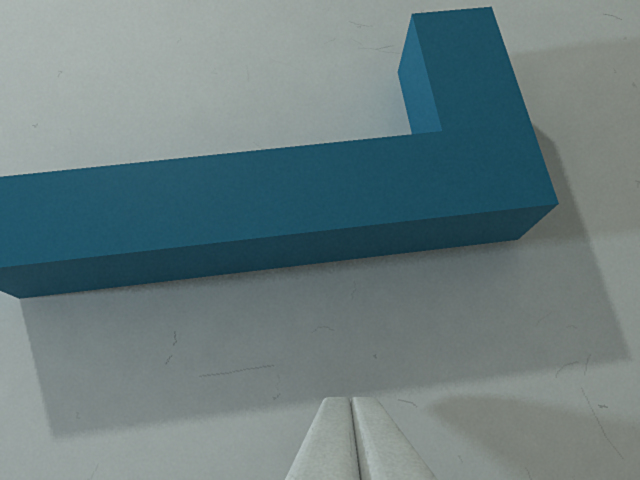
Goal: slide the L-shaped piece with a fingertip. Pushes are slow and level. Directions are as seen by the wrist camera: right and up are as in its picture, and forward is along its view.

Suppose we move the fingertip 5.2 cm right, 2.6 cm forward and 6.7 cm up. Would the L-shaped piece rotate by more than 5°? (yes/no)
yes

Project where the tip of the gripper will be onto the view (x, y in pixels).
(507, 167)

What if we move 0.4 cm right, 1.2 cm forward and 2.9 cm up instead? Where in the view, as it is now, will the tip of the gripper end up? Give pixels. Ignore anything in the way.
(360, 289)
